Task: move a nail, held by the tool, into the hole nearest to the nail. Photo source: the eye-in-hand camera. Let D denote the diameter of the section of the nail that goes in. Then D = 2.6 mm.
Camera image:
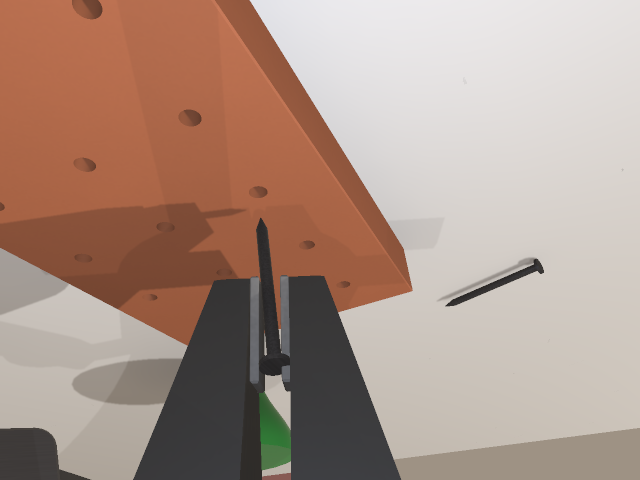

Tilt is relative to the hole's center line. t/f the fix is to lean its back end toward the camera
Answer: false
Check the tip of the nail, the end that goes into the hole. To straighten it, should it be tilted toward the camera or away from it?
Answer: Toward the camera
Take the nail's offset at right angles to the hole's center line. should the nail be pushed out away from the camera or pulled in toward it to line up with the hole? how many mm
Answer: pulled in toward the camera, 5.2 mm
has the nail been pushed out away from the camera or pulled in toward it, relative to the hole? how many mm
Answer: pushed out away from the camera, 5.2 mm
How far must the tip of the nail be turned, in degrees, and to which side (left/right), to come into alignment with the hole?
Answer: 2 degrees, right
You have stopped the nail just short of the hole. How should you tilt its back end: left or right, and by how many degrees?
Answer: Left, 2°
